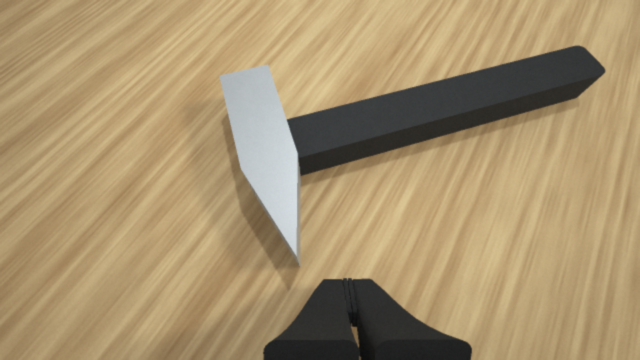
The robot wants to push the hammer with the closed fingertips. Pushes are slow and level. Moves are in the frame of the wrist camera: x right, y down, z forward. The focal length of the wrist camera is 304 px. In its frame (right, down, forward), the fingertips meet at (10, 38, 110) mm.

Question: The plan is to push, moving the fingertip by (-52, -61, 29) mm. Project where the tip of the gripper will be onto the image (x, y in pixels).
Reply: (228, 130)

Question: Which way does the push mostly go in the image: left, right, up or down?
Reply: up

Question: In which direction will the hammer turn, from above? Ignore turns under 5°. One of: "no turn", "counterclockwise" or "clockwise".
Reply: clockwise

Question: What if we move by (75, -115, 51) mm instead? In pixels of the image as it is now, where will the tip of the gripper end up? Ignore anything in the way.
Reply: (479, 34)

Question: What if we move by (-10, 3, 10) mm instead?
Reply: (319, 282)

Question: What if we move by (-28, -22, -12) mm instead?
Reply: (263, 230)

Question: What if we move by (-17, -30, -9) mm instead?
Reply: (298, 203)

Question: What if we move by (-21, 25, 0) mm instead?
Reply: (288, 354)
